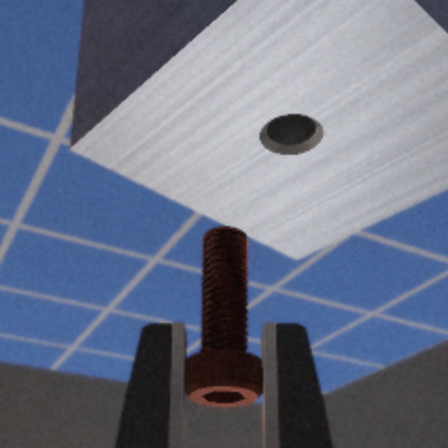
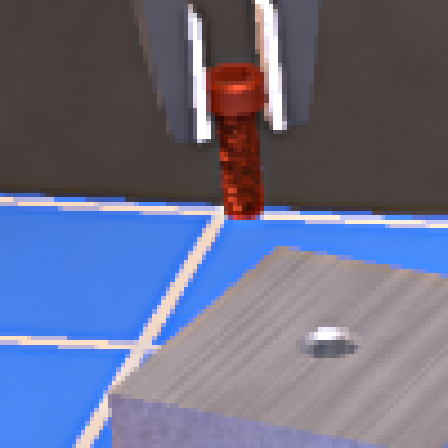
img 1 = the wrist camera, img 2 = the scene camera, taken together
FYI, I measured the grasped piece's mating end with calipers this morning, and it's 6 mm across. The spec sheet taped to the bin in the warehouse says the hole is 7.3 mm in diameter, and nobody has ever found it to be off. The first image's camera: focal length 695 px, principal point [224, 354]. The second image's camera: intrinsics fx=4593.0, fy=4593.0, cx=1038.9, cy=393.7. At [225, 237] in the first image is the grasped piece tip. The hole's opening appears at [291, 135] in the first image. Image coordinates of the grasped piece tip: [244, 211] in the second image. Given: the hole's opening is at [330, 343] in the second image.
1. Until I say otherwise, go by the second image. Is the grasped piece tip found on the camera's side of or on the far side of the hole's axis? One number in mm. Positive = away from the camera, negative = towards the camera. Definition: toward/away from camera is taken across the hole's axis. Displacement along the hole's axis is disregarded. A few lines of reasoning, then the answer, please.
The second image: leading end at [244, 211], hole at [330, 343]
The first image: leading end at [225, 237], hole at [291, 135]
Let g be the gap along the axis, d the offset away from the second image's camera, and s the offset to the right in the second image
s ≈ -10.7 mm
In the second image it looks 19.6 mm out along the axis: 0.89 g + 0.46 d = 19.6
In the first image it looks 11.9 mm out along the axis: 0.79 g - 0.58 d + 0.2 s = 11.9
Solving: g = 20.3 mm, d = 3.4 mm
Answer: +3.4
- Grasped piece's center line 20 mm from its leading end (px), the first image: [223, 384]
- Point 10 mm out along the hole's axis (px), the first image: [293, 193]
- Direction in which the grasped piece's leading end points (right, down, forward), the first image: [0.01, -0.93, 0.36]
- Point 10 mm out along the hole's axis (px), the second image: [325, 281]
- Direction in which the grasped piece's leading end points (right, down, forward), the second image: [0.00, 0.88, 0.47]
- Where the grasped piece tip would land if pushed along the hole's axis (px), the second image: [254, 337]
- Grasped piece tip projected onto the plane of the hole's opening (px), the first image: [225, 109]
